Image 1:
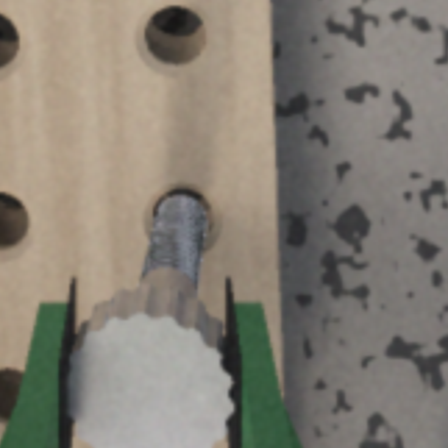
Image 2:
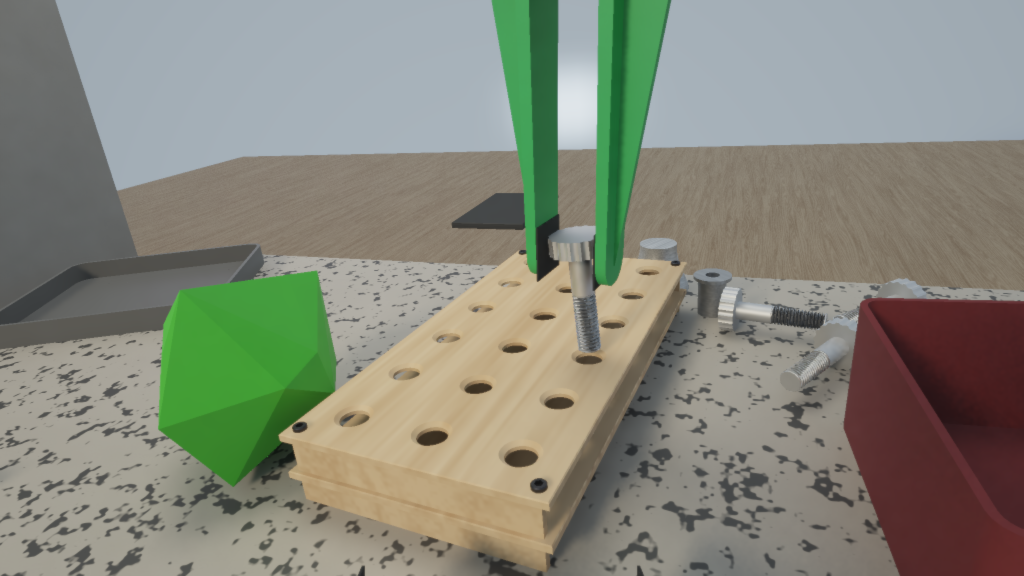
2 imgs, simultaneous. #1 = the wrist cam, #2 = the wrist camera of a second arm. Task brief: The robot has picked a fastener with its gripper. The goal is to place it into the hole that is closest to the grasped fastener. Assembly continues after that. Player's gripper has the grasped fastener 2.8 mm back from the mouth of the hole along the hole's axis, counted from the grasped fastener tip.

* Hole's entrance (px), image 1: [182, 221]
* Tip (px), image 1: [181, 219]
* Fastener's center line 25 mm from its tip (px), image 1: [167, 293]
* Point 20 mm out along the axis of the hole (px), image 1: [179, 277]
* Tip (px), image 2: [589, 348]
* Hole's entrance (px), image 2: [588, 355]
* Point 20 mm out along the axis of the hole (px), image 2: [587, 313]
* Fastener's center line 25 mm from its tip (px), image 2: [583, 294]
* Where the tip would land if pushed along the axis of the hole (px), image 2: [589, 354]
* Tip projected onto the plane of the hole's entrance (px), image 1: [181, 212]
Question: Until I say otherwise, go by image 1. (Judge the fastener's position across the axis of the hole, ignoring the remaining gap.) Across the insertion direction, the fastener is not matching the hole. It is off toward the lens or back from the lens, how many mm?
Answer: Toward the lens, 1.6 mm.
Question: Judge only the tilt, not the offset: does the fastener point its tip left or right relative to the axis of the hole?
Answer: Right
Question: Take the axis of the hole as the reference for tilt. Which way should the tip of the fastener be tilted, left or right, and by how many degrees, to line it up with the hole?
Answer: Left, 3.6 degrees
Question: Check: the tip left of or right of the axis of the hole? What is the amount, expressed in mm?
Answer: Left, 0.2 mm
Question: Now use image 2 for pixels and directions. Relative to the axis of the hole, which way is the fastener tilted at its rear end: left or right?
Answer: Left
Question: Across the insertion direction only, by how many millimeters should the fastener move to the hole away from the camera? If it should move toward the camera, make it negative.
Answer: -1.6 mm
